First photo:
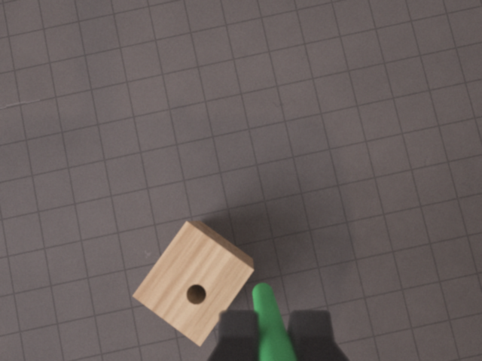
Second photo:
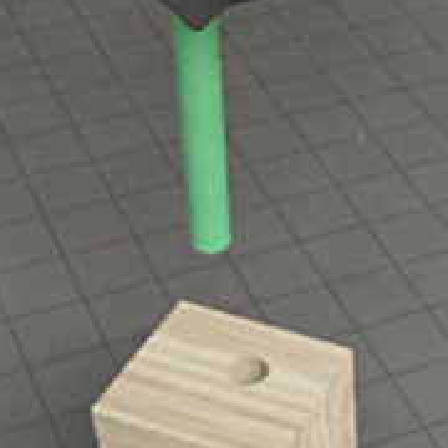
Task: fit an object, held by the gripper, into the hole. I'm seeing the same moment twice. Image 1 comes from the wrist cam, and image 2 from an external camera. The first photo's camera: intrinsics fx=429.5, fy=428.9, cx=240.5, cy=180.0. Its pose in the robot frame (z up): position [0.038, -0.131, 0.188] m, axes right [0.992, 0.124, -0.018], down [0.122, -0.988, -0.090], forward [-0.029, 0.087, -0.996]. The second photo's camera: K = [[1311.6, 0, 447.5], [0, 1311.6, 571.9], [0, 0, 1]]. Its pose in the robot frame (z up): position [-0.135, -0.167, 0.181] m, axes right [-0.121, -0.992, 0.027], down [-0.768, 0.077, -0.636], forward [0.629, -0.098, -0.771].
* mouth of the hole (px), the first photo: (196, 294)
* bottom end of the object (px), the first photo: (262, 293)
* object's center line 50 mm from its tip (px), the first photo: (275, 350)
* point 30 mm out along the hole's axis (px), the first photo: (182, 314)
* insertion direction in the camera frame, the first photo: [0.02, 0.09, 1.00]
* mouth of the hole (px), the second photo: (247, 371)
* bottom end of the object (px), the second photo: (209, 240)
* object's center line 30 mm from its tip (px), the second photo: (197, 65)
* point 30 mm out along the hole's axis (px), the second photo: (228, 209)
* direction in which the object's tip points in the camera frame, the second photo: [-0.08, 0.66, 0.75]
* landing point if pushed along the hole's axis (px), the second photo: (216, 286)
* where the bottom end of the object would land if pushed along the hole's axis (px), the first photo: (261, 288)

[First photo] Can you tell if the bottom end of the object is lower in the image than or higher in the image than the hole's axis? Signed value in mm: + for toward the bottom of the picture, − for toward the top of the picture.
-2.0

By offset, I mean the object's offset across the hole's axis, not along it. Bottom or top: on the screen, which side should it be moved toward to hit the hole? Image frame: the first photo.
bottom

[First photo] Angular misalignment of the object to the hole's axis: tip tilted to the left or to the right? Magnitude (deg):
left, 1.0°

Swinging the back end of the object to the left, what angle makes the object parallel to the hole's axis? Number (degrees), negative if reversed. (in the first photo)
1.0

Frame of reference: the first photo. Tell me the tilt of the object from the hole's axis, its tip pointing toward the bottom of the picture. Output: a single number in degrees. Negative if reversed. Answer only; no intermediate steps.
-3.1

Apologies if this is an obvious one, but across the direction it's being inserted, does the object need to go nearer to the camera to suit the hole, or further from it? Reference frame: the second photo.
nearer
